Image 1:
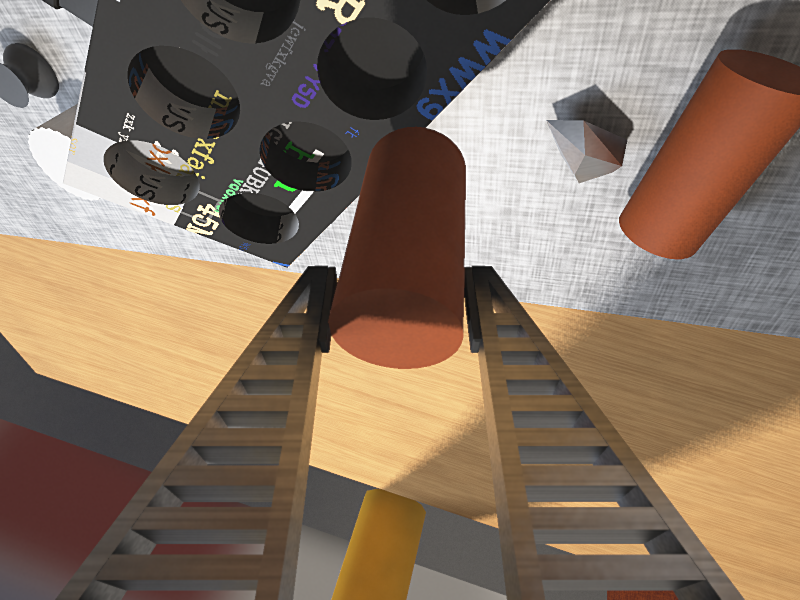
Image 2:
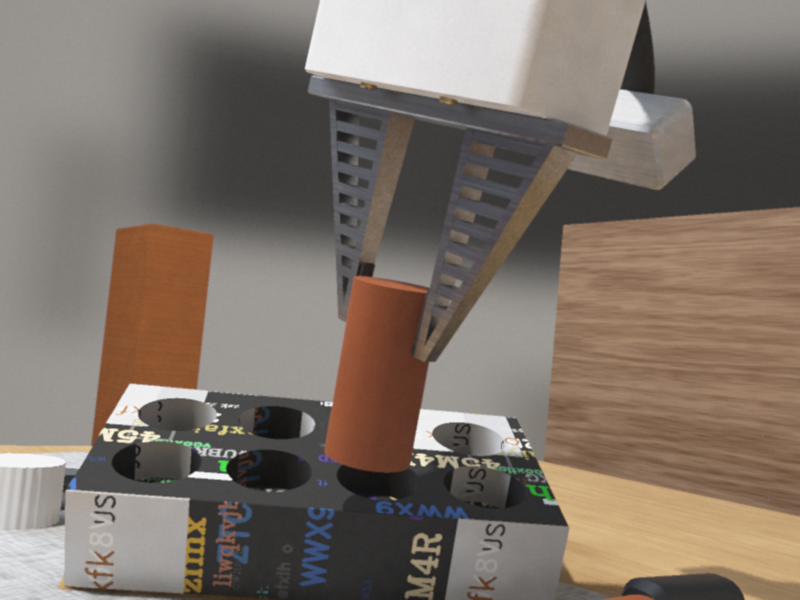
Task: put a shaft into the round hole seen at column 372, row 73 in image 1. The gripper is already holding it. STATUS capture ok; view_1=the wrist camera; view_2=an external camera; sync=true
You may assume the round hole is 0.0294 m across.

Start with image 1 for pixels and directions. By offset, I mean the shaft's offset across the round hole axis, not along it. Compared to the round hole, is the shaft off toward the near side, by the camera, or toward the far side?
Toward the far side, 17.5 mm.
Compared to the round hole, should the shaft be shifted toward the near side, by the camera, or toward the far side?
Toward the near side, 17.5 mm.
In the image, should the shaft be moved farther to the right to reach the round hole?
No
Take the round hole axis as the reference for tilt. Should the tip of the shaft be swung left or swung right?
It should be swung left.
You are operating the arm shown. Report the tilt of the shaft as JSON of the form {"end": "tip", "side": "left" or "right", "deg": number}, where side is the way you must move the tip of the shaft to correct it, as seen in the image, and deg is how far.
{"end": "tip", "side": "left", "deg": 6}
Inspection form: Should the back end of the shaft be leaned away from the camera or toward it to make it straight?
The back end should be leaned 9° away from the camera.
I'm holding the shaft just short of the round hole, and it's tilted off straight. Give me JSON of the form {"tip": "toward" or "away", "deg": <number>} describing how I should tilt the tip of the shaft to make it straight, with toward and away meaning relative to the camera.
{"tip": "toward", "deg": 9}
